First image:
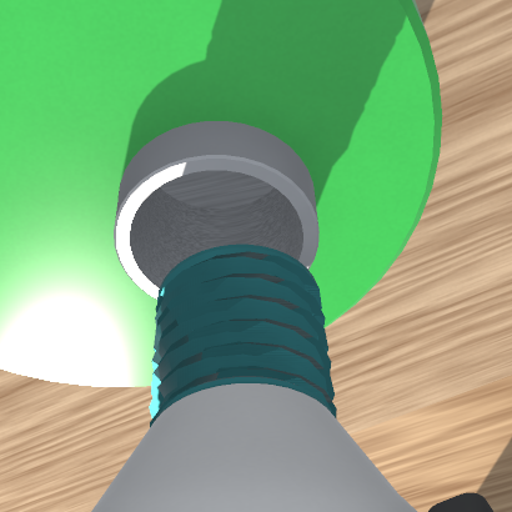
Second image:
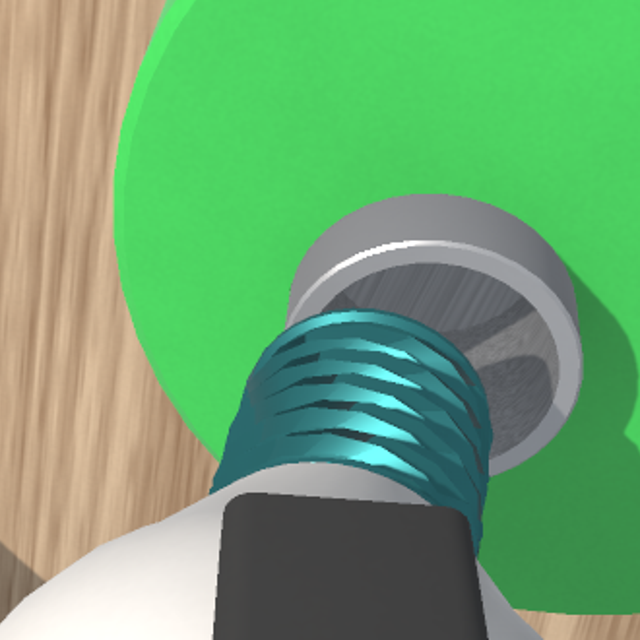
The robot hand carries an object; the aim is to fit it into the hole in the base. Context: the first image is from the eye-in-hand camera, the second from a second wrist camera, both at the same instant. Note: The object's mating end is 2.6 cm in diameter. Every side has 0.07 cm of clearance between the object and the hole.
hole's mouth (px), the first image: (216, 240)
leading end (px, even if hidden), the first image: (238, 298)
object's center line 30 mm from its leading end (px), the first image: (245, 469)
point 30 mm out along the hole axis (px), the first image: (215, 384)
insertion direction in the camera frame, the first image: [-0.02, -0.56, 0.83]
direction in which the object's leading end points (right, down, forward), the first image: [-0.03, -0.64, 0.77]
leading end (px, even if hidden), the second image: (369, 407)
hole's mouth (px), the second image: (430, 370)
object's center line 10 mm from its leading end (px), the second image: (355, 468)
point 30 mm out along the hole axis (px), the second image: (426, 573)
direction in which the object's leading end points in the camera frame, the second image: [0.17, -0.40, 0.90]
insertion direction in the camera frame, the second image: [0.08, -0.45, 0.89]
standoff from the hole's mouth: 7.5 mm
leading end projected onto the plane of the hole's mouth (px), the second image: (372, 363)
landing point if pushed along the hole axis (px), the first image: (237, 266)

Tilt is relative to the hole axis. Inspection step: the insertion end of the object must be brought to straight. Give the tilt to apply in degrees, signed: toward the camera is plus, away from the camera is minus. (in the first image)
-5.3°

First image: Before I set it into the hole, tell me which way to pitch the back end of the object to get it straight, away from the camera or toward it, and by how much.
Toward the camera by 5.3°

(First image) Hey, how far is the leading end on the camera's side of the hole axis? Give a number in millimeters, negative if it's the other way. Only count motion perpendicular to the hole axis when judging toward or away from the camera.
-5.3

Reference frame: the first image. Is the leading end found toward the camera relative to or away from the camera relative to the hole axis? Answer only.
away

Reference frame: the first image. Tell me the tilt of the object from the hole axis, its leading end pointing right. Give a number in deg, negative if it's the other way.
-1.0

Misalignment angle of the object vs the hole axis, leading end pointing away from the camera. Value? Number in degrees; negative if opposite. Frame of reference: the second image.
+2.3

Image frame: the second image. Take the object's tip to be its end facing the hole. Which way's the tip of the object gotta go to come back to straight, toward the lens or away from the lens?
Toward

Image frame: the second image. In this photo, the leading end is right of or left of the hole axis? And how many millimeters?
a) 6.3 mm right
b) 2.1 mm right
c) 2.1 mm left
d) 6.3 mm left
d
